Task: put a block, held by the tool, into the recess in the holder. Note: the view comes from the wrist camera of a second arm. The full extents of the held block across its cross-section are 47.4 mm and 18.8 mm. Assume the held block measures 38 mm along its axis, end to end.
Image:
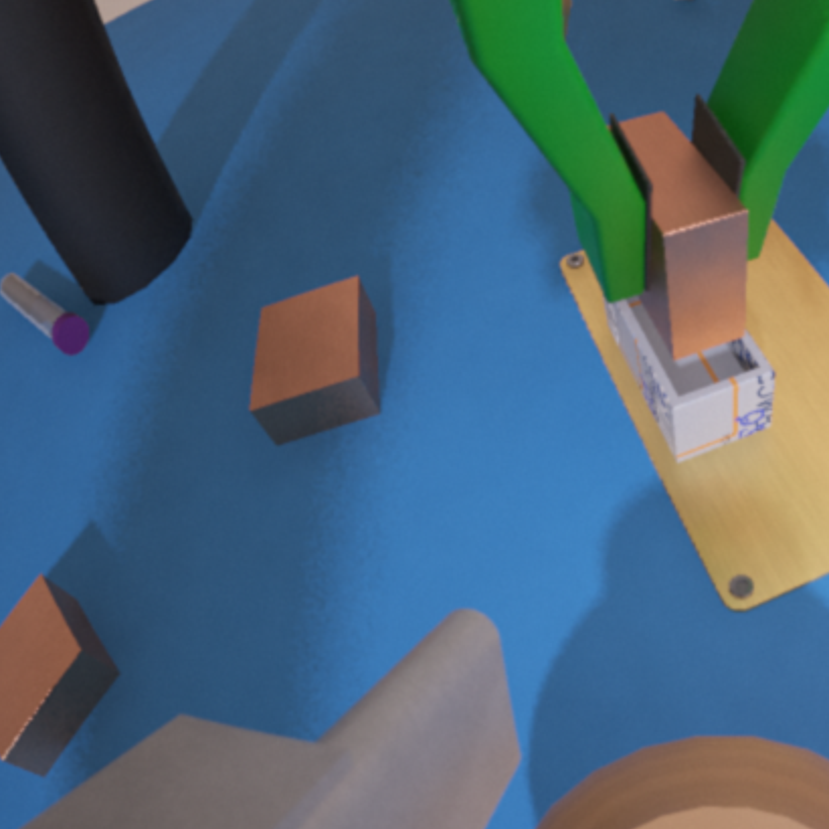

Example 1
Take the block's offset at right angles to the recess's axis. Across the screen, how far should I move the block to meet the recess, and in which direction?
1.5 mm to the right
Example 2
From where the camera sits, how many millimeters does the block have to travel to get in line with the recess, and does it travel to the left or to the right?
1.5 mm, to the right
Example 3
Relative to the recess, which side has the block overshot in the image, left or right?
Left
